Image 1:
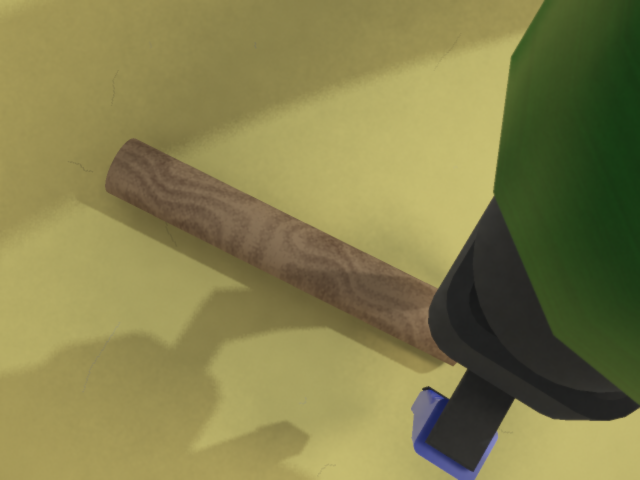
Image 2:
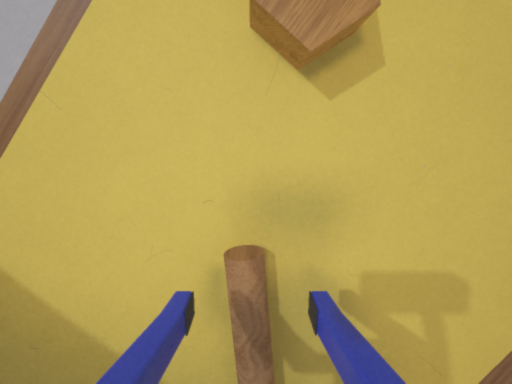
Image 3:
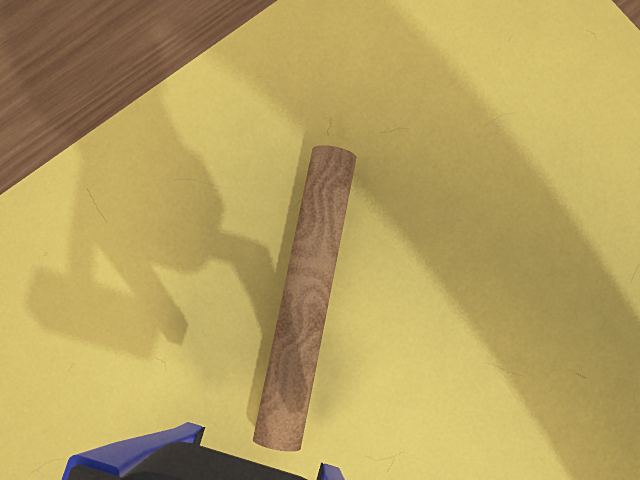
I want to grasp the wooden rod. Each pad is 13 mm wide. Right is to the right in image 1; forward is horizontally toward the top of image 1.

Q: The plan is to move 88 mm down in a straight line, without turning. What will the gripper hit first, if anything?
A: The table
